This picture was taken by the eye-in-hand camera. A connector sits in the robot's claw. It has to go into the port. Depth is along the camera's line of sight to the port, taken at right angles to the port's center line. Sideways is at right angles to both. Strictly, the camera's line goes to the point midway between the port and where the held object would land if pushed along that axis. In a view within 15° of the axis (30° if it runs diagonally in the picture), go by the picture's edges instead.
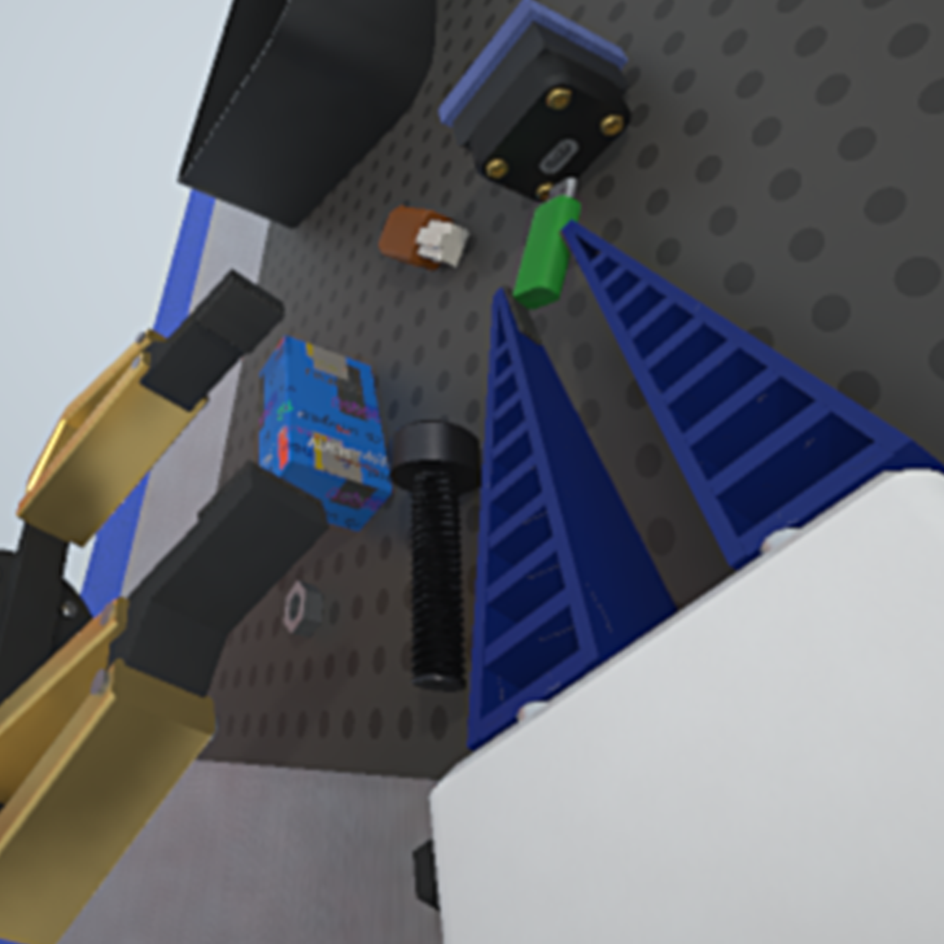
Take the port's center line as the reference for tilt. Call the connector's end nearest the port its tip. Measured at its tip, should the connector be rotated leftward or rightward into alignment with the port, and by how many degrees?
Leftward, 26°
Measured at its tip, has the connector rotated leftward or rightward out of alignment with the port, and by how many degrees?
Rightward, 26°
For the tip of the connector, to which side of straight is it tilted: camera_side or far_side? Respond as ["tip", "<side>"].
["tip", "camera_side"]
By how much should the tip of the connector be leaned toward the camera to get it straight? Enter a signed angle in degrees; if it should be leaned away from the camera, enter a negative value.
-5°
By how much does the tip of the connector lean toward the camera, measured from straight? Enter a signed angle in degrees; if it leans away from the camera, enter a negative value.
5°
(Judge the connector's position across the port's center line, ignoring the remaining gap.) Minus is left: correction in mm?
1 mm
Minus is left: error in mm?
-1 mm
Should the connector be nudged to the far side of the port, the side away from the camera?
No
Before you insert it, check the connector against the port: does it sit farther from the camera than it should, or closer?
Farther
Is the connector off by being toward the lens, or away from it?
Away from the lens, 2 mm.
